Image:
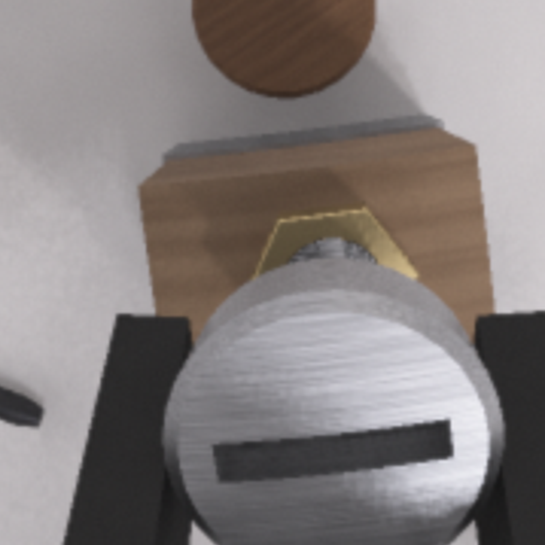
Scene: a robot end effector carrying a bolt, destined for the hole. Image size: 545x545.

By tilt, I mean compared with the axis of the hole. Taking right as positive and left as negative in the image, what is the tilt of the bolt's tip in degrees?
2°
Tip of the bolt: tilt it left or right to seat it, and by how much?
Left by 2°
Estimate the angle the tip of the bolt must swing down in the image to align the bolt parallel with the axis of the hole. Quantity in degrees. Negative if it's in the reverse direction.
-1
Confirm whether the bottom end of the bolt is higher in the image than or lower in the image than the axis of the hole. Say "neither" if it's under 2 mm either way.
neither
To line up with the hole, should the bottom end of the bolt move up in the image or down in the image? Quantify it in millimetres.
Down, 1.0 mm
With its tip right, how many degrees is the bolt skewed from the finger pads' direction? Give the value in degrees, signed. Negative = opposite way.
0
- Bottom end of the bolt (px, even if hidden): (332, 284)
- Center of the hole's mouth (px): (332, 287)
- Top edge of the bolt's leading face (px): (332, 240)
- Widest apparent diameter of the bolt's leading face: 92 px
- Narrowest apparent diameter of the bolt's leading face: 86 px
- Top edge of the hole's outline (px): (332, 237)
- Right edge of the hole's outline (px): (384, 286)
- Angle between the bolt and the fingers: 32°
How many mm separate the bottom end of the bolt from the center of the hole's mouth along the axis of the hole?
Can't tell exactly from nearly end-on: probably 0 to 6 mm. A side view would help.
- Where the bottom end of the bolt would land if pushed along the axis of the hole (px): (332, 282)
